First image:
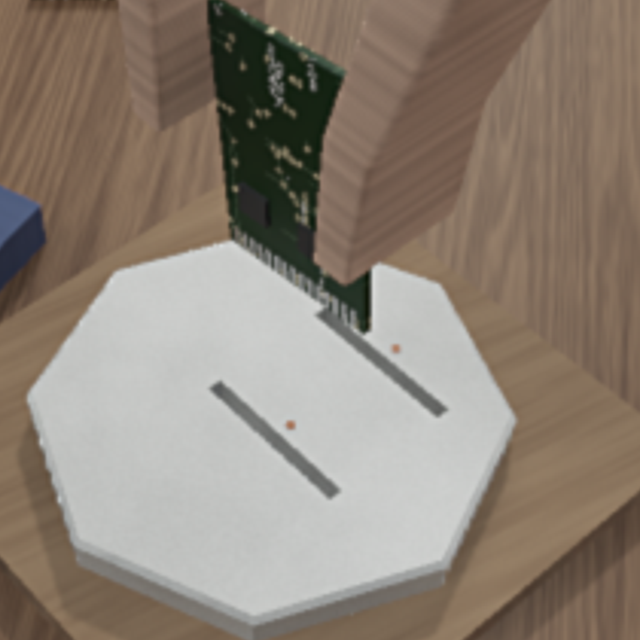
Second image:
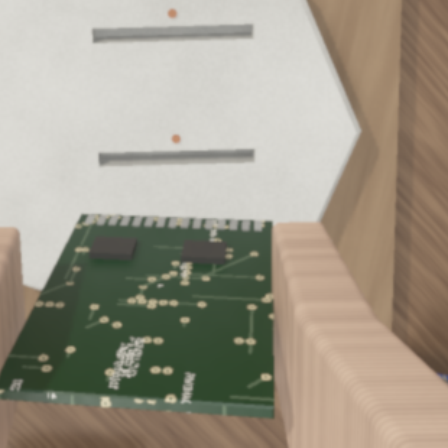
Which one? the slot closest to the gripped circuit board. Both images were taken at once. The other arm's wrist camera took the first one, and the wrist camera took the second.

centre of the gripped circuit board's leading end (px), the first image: (298, 284)
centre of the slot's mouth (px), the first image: (273, 438)
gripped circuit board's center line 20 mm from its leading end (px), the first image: (292, 187)
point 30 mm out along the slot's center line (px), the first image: (277, 335)
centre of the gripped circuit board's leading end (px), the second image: (176, 220)
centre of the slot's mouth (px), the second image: (176, 157)
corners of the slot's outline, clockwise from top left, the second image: (98, 152), (254, 148), (255, 162), (98, 166)
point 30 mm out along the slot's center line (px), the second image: (177, 220)
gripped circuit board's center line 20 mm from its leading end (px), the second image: (160, 283)
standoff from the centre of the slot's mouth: 39.2 mm
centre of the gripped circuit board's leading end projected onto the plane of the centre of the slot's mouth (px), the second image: (174, 137)
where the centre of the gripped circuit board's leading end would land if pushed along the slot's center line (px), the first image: (290, 424)
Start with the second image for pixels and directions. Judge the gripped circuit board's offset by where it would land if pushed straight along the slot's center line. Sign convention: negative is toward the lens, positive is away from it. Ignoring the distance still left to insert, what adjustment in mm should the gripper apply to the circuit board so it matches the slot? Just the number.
4.5
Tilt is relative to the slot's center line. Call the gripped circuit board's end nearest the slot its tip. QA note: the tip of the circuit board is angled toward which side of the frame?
Right
